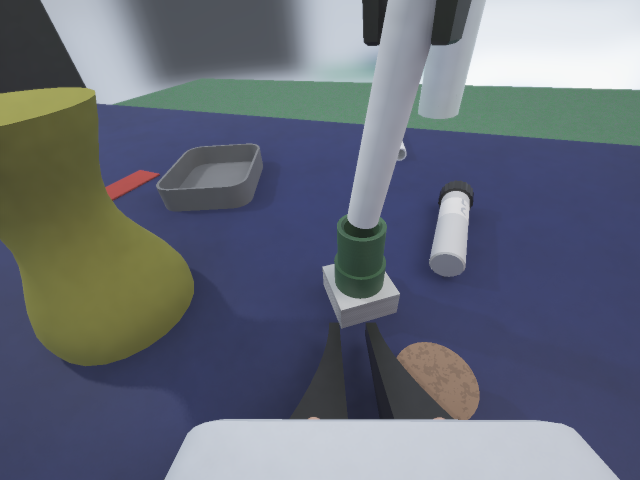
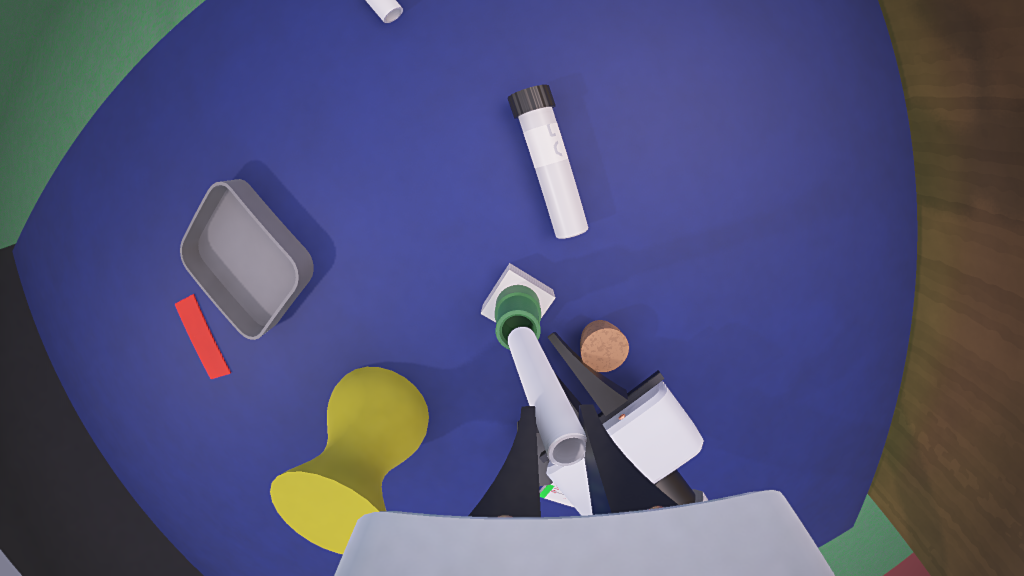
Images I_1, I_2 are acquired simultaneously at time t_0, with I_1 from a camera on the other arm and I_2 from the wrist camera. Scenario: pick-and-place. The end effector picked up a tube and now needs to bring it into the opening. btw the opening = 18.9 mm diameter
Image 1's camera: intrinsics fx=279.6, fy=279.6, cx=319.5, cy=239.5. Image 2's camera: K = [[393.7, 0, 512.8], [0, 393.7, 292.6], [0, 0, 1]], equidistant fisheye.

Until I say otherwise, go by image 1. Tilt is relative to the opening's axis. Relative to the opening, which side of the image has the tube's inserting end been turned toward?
Left

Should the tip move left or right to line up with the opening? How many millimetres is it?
0.4 mm left

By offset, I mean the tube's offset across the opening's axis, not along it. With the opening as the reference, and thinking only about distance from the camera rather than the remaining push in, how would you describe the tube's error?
Closer to the camera than the target

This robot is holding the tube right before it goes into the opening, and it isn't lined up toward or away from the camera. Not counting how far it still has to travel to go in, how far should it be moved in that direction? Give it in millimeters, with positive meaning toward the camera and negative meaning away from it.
-3.0 mm

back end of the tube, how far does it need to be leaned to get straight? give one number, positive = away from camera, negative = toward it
+5°

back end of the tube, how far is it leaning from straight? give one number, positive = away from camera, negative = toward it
-5°
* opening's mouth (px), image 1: [361, 224]
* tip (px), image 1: [362, 218]
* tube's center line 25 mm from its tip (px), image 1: [373, 175]
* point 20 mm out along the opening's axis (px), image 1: [363, 191]
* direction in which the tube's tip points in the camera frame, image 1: [-0.07, 0.70, 0.71]
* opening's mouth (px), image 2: [518, 331]
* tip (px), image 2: [521, 339]
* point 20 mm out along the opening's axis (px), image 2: [518, 346]
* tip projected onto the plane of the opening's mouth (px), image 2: [521, 335]
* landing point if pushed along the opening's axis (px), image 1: [362, 228]
